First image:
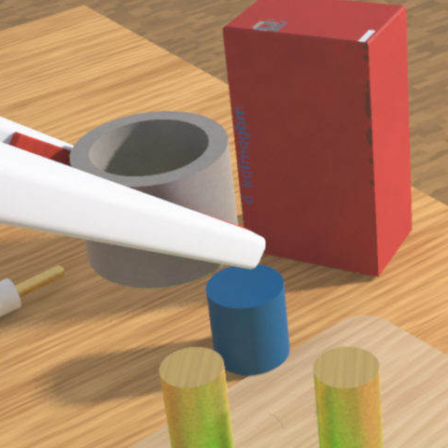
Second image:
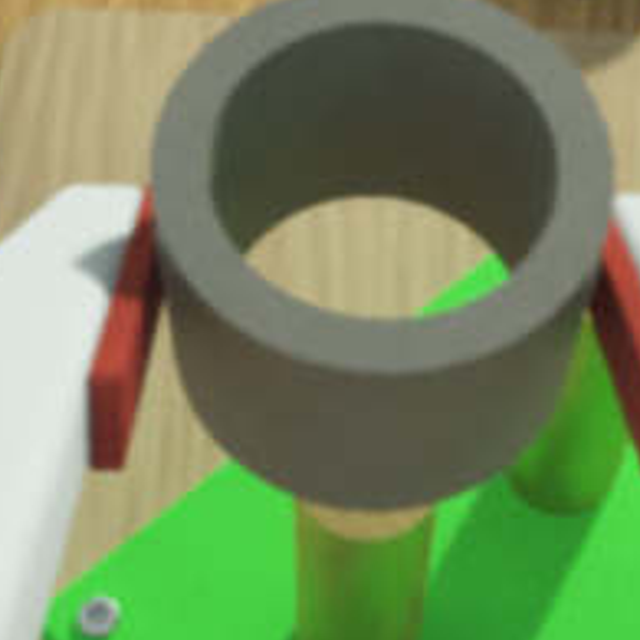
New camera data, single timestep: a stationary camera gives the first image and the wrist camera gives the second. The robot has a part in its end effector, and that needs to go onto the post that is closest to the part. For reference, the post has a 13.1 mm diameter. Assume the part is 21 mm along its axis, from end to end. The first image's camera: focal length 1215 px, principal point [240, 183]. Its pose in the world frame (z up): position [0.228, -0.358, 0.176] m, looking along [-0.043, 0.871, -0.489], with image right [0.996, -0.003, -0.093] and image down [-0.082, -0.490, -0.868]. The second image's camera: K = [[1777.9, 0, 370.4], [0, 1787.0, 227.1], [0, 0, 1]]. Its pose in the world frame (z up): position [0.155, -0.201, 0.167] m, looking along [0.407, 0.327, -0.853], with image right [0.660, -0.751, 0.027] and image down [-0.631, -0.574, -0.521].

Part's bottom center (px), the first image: [163, 245]
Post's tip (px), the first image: [191, 366]
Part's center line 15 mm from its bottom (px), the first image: [153, 176]
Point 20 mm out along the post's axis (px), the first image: [179, 285]
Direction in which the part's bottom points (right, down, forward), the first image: [0.09, 0.87, 0.49]
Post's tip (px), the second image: [367, 468]
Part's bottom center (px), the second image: [372, 326]
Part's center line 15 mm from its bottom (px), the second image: [379, 215]
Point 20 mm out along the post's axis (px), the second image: [374, 362]
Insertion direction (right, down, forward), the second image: [-0.03, 0.52, 0.85]
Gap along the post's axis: 29.9 mm
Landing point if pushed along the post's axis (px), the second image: [362, 491]
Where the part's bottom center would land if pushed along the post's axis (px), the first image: [182, 371]
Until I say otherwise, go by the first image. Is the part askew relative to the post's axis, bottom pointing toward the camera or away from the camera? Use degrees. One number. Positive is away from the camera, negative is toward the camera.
0.2
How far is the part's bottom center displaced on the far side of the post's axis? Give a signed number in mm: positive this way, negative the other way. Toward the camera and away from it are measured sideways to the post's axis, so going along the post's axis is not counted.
-0.9
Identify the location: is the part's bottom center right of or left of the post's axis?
Left
